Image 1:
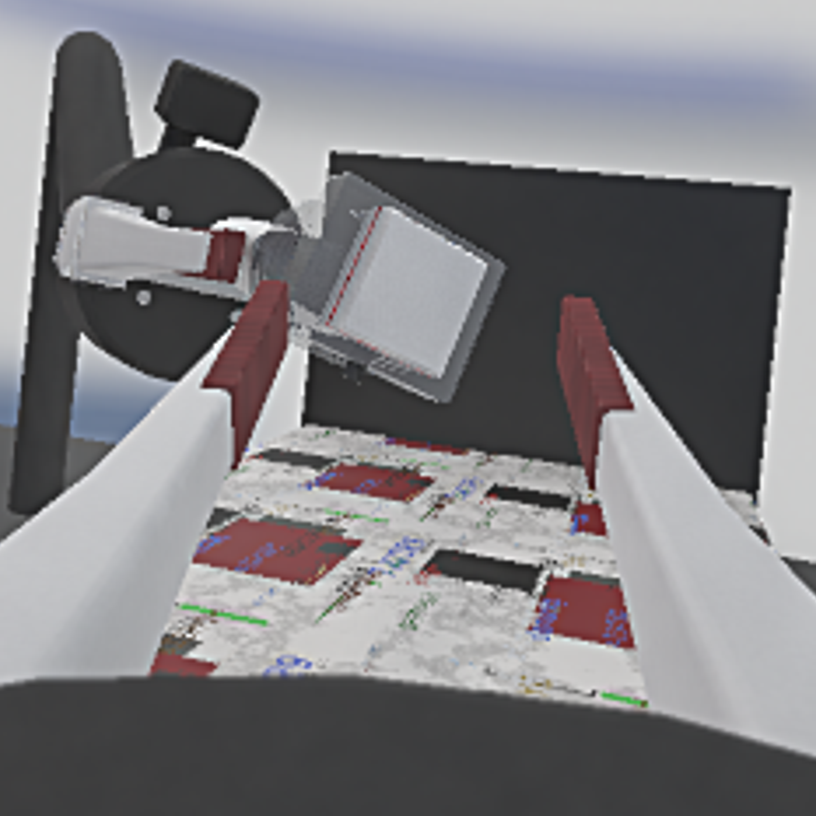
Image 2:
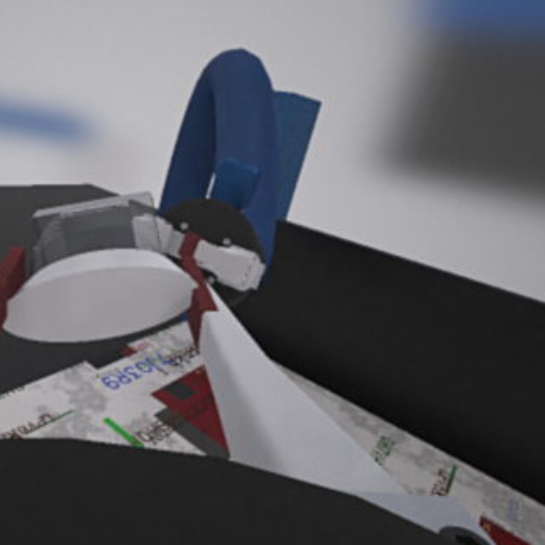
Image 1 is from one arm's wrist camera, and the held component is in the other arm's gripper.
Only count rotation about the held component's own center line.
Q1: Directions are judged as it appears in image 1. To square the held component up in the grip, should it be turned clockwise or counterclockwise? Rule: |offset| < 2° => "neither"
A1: Counterclockwise
